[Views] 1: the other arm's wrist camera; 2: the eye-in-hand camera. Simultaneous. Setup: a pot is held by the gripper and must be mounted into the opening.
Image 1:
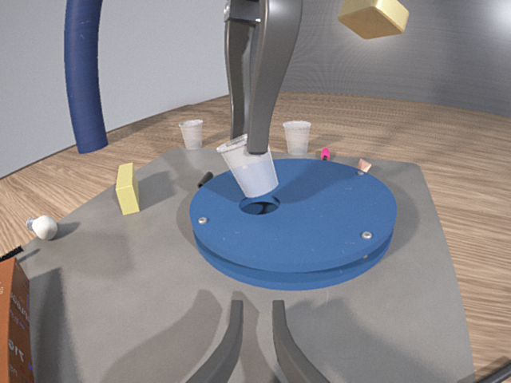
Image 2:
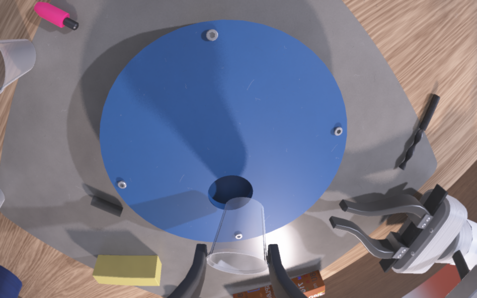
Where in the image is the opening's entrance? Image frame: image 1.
x=259, y=203
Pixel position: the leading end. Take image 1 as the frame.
x=261, y=189
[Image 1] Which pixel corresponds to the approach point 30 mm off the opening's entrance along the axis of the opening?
x=256, y=167
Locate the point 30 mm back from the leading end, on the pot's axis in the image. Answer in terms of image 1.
x=246, y=151
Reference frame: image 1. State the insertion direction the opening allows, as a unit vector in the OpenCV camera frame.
[0.07, 0.90, 0.44]
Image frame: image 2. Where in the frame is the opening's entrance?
x=230, y=193
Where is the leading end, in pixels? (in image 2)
x=244, y=208
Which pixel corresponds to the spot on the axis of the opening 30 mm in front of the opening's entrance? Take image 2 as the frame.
x=235, y=224
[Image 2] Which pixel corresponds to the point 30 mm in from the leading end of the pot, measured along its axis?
x=239, y=250
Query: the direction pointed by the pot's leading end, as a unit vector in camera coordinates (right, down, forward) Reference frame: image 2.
[0.12, -0.68, 0.72]
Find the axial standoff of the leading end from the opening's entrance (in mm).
16.0 mm
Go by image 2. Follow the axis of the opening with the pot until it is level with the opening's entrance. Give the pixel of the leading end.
x=241, y=192
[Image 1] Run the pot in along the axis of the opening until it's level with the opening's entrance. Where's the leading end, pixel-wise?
x=263, y=208
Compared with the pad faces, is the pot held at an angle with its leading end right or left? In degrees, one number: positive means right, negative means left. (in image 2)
6.8
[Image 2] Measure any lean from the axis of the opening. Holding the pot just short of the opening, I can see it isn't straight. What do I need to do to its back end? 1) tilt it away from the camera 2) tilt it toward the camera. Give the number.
2
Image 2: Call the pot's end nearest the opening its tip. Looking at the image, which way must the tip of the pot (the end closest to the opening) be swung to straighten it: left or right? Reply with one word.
left
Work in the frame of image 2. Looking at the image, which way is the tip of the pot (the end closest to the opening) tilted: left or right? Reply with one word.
right
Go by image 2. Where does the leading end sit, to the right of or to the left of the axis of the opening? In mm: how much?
right, 7.5 mm
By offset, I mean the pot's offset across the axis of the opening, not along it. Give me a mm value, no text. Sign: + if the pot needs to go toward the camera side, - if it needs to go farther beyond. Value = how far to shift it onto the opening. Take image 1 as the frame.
-7.1
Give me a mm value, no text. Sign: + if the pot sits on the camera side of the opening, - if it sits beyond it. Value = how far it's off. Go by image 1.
7.1
